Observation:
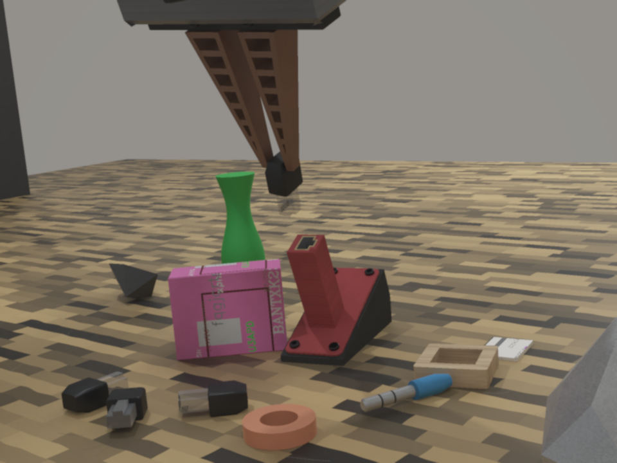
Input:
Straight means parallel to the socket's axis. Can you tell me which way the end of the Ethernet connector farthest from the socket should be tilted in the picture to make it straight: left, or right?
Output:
Left

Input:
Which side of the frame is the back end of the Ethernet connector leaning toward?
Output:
Right

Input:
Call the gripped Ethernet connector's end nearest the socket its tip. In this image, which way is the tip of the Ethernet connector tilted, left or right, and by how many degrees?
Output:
Left, 5 degrees

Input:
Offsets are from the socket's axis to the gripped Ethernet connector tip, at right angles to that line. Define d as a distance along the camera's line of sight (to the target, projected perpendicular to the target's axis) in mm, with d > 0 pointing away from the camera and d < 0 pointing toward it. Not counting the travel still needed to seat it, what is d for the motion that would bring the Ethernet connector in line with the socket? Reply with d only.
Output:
-4

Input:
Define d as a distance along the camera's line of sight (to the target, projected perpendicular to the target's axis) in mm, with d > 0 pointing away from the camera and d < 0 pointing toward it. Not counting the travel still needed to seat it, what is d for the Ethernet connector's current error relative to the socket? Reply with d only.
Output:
4

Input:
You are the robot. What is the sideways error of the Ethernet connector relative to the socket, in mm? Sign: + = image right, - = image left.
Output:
-3 mm

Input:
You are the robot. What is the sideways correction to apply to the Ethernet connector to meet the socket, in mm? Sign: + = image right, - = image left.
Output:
+3 mm

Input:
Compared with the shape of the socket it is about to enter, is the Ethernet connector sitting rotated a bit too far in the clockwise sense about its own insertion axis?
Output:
Yes

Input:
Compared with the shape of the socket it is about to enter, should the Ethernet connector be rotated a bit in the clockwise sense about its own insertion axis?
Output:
No

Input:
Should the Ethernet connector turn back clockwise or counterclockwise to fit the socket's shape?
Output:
counterclockwise
